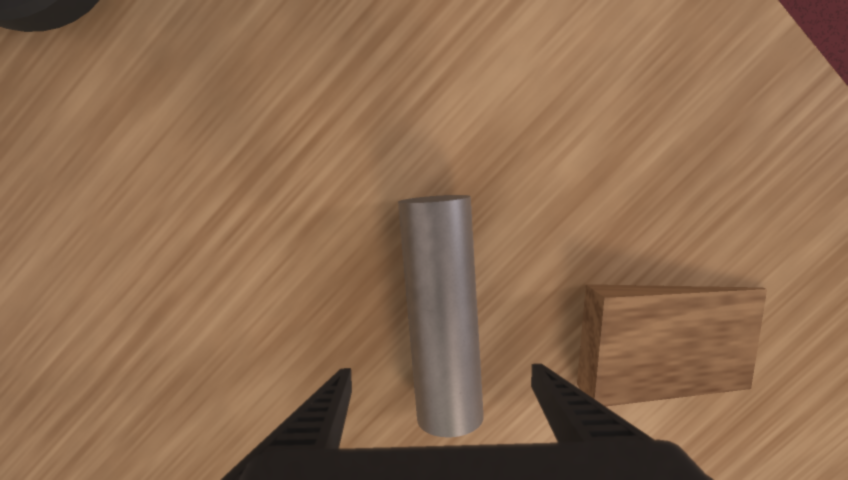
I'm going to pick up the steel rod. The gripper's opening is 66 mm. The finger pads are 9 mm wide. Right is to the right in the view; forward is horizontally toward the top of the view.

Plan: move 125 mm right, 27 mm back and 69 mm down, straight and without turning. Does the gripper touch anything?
Yes.

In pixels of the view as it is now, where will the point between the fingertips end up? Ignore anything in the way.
(665, 360)

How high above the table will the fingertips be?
0 mm
